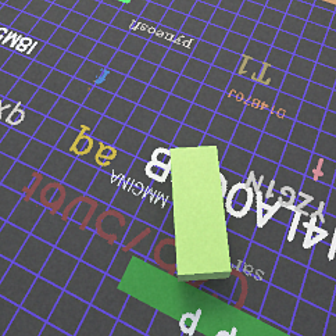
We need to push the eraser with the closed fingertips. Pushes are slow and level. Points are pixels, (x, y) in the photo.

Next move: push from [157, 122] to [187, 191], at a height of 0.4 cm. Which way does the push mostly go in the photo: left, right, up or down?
down

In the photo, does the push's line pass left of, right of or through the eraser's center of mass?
Through it

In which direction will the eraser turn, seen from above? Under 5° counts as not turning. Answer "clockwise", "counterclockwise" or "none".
none
